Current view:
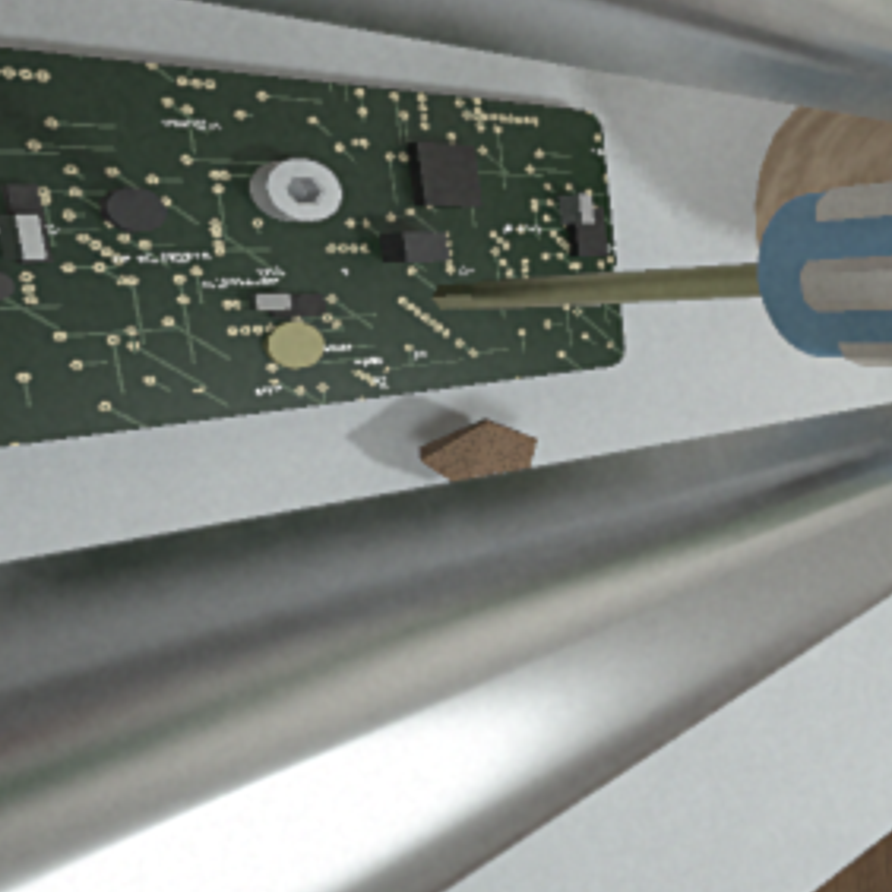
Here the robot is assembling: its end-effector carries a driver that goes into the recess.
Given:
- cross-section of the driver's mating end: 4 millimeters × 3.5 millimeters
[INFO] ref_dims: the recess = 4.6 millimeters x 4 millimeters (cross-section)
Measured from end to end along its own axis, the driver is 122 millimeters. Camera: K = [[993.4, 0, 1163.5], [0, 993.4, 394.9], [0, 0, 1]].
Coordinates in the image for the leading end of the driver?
[446, 296]

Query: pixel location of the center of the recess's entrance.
[305, 190]

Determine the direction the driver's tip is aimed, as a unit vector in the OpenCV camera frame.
[-0.89, -0.02, 0.46]

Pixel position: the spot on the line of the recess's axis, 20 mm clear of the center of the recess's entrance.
[371, 185]

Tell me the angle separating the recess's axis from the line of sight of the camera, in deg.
23°

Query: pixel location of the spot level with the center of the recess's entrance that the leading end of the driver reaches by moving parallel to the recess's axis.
[311, 293]

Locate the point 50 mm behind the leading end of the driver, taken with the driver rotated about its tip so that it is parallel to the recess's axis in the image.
[679, 302]

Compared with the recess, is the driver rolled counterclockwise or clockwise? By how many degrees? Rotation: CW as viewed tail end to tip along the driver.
Hard to tell from this view: somewhere between 25° clockwise and 3° counterclockwise. I'd look again from closer, or from another side.

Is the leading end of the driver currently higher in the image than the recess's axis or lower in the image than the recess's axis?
lower

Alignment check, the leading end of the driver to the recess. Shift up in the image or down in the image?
up
